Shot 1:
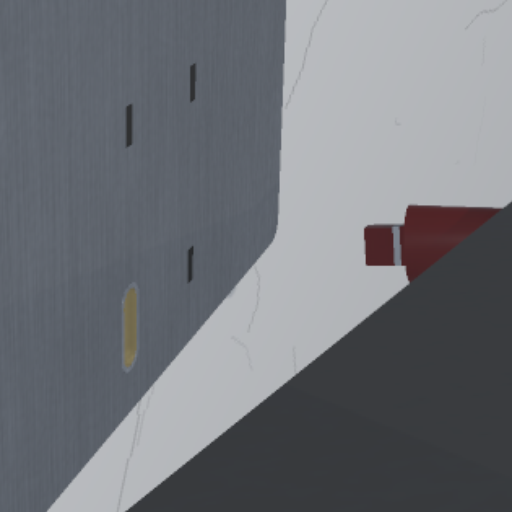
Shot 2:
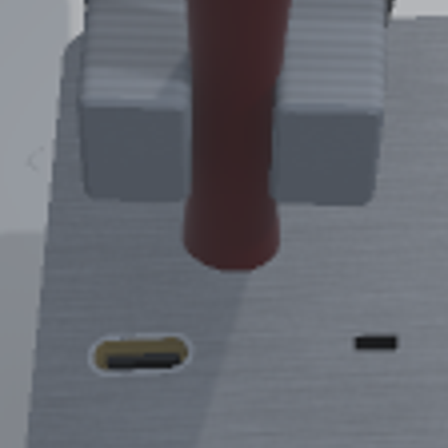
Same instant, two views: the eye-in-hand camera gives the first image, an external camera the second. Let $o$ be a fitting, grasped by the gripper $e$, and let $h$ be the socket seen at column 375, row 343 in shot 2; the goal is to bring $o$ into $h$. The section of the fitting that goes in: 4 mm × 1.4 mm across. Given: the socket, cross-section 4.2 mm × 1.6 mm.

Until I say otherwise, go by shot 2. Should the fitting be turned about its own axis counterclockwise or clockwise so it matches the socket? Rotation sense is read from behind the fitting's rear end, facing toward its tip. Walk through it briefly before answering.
Across its tip, its midline runs from [206, 256] to [253, 264]
Matched to the socket, that would run from [206, 260] to [254, 261]
So it's rolled about 9° clockwise
Answer: counterclockwise
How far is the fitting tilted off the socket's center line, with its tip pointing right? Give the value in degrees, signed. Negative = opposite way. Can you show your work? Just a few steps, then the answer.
Tip at [230, 260]
30 mm back along its center line: [235, 93]
If it were straight, that would be at [172, 92]
The difference has a component of 59.9 px right
At about 13.51 px/mm, that's 59.9 / 13.51 = 4.4 mm
Its rear end leans asin(4.4 / 30) = 8° that way, so its tip points left
Answer: -8
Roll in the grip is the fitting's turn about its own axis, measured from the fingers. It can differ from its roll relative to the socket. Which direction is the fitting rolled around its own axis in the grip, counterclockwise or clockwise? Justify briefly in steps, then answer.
Across its tip, its midline runs from [206, 256] to [253, 264]
Square in the fingers, that would run from [206, 260] to [254, 261]
So it's rolled about 9° clockwise
Answer: clockwise
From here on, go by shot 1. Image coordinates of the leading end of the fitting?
[366, 245]
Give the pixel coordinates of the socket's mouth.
[129, 125]
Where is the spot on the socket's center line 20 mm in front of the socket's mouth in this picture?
[334, 152]
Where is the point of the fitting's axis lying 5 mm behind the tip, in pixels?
[415, 244]
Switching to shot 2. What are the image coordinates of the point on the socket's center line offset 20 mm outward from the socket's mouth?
[354, 252]
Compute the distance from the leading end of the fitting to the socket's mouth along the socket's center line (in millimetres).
23.3
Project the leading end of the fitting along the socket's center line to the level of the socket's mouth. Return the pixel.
[266, 365]
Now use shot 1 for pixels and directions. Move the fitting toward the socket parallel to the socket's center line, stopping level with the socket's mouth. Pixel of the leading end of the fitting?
[137, 215]
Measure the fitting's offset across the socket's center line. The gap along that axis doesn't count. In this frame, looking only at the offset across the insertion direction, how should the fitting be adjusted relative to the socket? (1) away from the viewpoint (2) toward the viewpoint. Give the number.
2
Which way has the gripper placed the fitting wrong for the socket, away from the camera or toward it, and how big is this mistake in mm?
Away from the camera, 5.5 mm.
